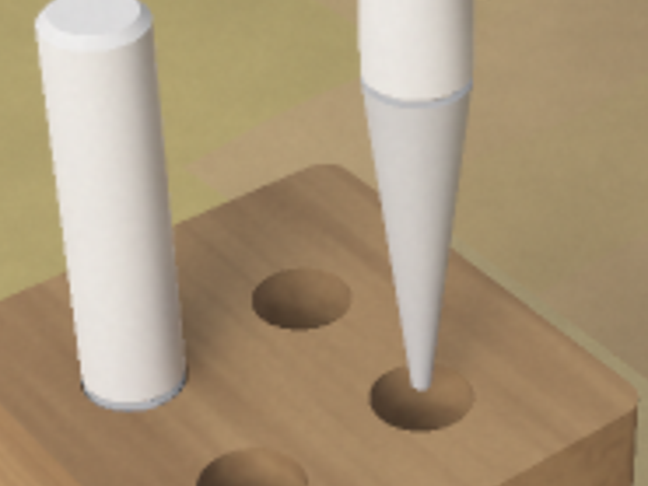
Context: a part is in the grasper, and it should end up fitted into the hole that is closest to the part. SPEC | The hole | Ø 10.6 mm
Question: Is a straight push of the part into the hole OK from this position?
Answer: Yes. It's lined up and straight, so guide it straight in.

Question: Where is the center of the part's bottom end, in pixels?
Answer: [421, 383]

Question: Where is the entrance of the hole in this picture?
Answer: [421, 396]

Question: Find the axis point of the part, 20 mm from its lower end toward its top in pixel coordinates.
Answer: [419, 223]

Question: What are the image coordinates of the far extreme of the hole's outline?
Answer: [421, 363]

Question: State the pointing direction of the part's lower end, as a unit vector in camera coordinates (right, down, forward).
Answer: [-0.06, 0.79, 0.61]

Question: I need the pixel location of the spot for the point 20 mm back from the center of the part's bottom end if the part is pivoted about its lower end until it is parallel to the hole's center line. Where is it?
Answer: [419, 223]

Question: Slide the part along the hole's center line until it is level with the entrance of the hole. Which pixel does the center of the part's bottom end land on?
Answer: [421, 396]
